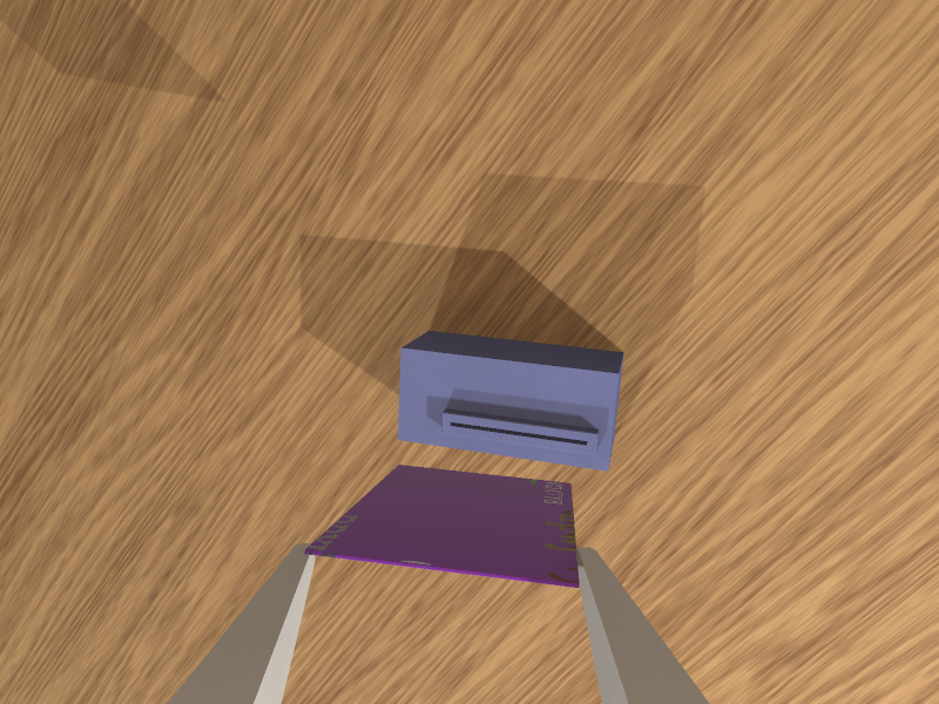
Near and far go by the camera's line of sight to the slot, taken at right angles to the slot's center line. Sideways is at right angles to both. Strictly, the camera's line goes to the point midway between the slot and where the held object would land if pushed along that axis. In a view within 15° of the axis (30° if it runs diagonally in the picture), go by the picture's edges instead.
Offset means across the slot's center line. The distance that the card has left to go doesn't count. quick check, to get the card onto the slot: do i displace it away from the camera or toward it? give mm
away from the camera, 6.5 mm

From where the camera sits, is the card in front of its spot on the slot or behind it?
in front

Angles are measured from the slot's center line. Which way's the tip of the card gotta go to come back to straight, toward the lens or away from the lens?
Toward

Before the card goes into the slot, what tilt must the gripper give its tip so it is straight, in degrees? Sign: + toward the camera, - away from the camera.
+13°

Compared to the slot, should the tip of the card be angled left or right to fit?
Right.
